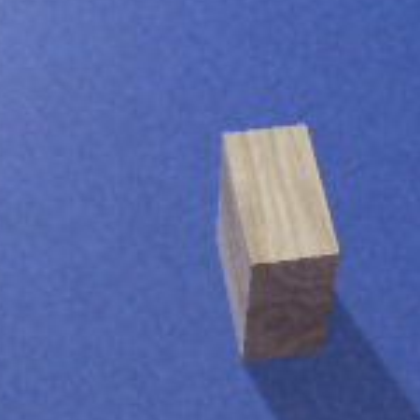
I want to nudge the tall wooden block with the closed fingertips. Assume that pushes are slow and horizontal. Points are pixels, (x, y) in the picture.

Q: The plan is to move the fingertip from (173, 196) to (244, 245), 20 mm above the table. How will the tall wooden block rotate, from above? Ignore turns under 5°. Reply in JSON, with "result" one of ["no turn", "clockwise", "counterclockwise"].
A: {"result": "clockwise"}
